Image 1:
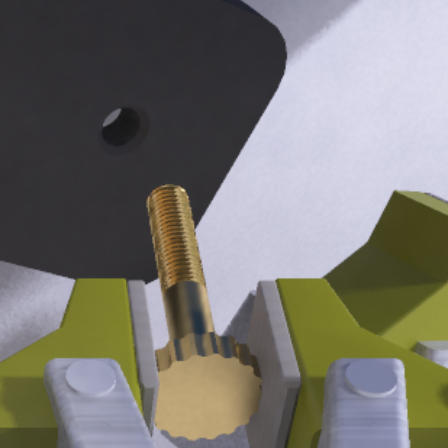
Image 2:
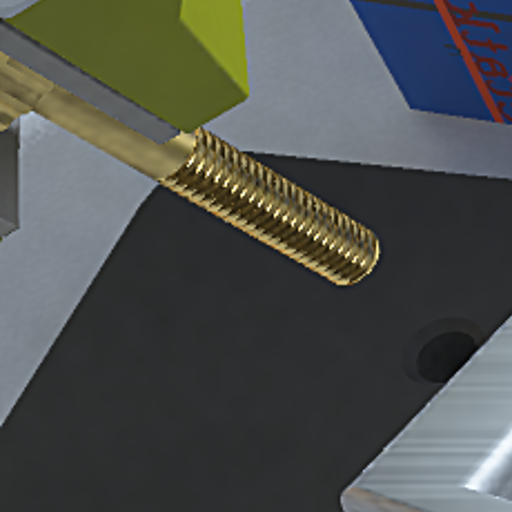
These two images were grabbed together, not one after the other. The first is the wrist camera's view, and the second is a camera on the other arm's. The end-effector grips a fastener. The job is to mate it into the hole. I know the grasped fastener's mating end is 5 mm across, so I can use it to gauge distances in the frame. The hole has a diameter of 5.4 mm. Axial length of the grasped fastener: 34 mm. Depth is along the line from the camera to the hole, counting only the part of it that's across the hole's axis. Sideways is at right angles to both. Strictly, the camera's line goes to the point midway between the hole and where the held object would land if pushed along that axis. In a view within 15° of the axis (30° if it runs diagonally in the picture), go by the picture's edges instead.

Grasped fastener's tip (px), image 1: (167, 200)
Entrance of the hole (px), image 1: (124, 130)
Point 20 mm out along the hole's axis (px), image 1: (196, 207)
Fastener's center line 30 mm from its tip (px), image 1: (198, 370)
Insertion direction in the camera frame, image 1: [-0.34, -0.59, 0.73]
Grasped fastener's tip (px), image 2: (356, 258)
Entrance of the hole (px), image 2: (443, 351)
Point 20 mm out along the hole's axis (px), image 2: (349, 204)
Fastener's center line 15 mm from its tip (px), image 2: (206, 170)
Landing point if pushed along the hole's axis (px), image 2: (428, 367)
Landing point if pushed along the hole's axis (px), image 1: (113, 141)
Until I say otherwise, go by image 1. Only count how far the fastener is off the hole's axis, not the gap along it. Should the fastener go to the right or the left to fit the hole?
It should go to the right.
